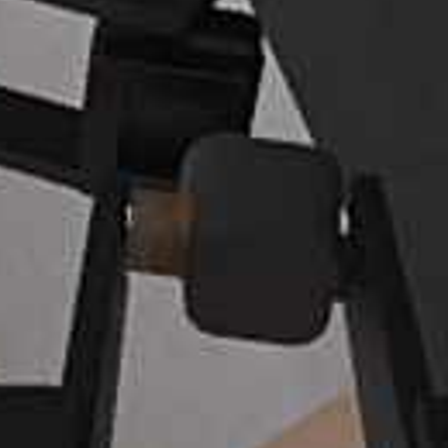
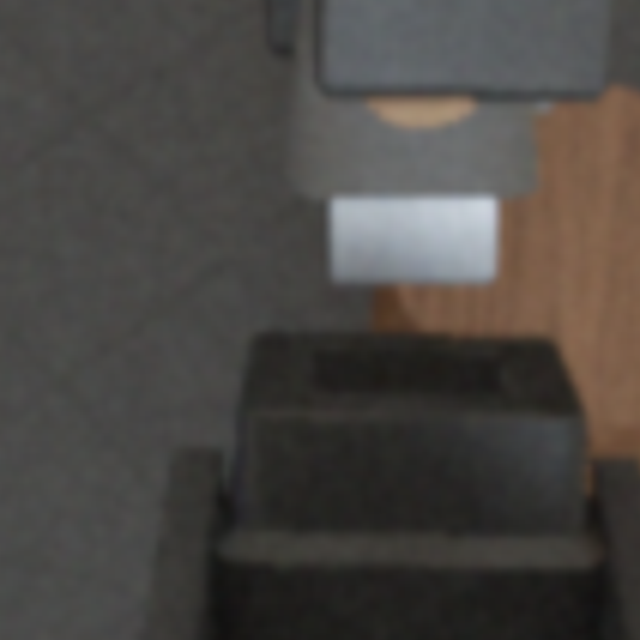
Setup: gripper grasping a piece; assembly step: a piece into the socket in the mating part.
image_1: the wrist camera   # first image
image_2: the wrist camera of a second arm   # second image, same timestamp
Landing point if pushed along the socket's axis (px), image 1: (256, 156)
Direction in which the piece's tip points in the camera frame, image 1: [0.05, -0.36, 0.93]
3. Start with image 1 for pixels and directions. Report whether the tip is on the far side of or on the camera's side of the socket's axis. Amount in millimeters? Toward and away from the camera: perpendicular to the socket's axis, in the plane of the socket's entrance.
Far side, 2.2 mm
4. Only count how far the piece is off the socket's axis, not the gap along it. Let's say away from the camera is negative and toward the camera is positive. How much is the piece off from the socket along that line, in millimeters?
-2.2 mm
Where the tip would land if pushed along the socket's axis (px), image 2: (406, 326)
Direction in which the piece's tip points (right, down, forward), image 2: [0.00, 0.99, 0.16]
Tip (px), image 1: (257, 173)
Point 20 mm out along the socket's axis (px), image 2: (414, 100)
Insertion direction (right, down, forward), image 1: [0.04, -0.38, 0.92]
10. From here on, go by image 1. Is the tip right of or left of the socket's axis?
Right
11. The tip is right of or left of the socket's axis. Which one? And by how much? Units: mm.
Right, 13.8 mm
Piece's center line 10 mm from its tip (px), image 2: (408, 144)
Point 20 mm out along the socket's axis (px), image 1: (157, 214)
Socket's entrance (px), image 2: (408, 369)
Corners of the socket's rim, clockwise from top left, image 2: (318, 345), (494, 349), (507, 395), (315, 391)
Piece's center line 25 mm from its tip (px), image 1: (260, 272)
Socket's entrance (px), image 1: (165, 141)
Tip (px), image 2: (408, 267)
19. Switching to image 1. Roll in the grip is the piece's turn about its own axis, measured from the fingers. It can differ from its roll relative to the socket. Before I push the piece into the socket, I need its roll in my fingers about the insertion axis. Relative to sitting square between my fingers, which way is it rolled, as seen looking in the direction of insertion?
Clockwise
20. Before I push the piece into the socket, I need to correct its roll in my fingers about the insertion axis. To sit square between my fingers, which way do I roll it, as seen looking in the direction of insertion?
Counterclockwise
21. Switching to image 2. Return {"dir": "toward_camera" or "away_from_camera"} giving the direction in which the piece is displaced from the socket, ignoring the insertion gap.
{"dir": "away_from_camera"}
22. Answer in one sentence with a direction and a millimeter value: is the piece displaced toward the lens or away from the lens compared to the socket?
It is displaced 14.0 mm away from the lens.
